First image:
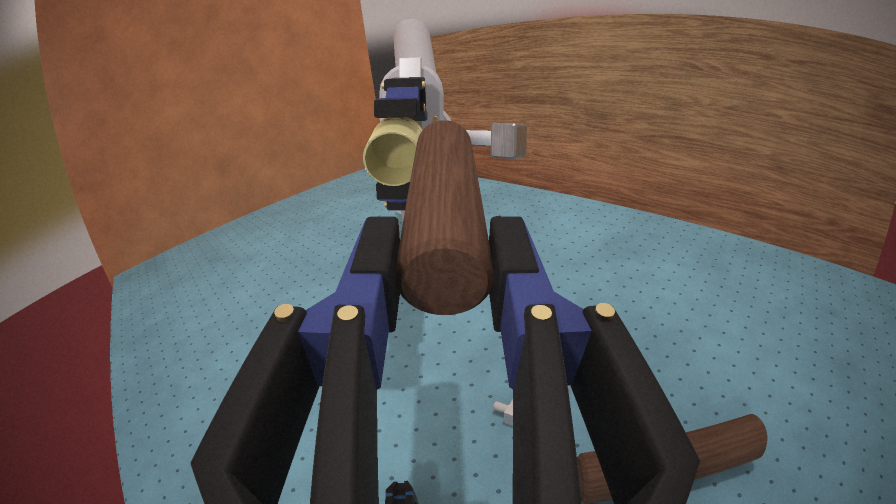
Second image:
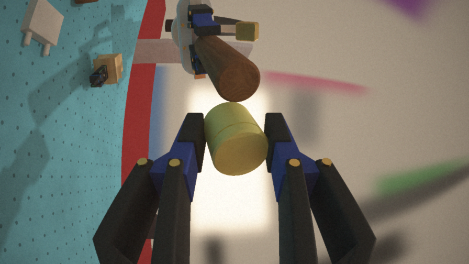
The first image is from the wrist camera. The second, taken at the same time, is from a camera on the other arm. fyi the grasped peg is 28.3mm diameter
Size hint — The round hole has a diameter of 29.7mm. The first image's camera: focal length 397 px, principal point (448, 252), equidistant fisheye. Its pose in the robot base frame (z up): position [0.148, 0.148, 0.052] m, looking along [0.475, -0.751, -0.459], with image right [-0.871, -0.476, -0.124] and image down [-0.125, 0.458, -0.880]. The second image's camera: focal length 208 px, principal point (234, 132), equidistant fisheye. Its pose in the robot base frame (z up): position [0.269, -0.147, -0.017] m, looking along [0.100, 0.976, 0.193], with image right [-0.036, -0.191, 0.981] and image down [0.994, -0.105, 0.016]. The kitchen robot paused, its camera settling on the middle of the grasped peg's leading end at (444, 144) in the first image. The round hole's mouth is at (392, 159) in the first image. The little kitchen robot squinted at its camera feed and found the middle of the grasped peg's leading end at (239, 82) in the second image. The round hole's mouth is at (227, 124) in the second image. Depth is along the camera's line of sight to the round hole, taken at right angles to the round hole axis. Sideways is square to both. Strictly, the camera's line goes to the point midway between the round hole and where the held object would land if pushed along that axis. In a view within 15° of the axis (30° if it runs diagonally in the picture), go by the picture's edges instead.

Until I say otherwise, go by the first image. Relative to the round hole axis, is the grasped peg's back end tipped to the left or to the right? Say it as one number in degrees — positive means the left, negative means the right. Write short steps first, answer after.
Tip at (444, 144)
50 mm back along its center line: (444, 186)
If it were straight, that would be at (444, 186)
The difference has a component of 0.0 px to the left
At about 2.43 px/mm, that's 0.0 / 2.43 = 0.0 mm
Its back end leans asin(0.0 / 50) = 0° that way
=> 0

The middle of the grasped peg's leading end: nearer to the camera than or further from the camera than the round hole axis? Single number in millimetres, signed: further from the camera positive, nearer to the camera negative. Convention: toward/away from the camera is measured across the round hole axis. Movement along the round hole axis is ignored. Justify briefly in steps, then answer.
The first image: tip at (444, 144), round hole at (392, 159)
The second image: tip at (239, 82), round hole at (227, 124)
Let g be the gap along the axis, d the offset away from the first image's camera, and s the offset to the right in the first image
s ≈ 25.8 mm
In the first image it looks -15.3 mm out along the axis: 0.39 g + 0.91 d - 0.14 s = -15.3
In the second image it looks 18.8 mm out along the axis: 0.59 g + 0.14 d + 0.8 s = 18.8
Solving: g = -0.1 mm, d = -12.8 mm
=> -12.8
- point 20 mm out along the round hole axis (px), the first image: (387, 174)
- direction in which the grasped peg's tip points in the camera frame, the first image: [-0.01, -0.58, 0.82]
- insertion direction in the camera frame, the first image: [-0.01, -0.58, 0.82]
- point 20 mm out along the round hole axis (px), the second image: (220, 109)
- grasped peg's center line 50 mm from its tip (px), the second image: (220, 60)
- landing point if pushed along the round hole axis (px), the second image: (239, 82)
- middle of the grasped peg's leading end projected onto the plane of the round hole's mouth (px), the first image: (444, 144)

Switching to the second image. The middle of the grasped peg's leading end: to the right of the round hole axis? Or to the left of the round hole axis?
right

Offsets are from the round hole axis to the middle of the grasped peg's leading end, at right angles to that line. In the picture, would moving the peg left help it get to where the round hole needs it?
Yes
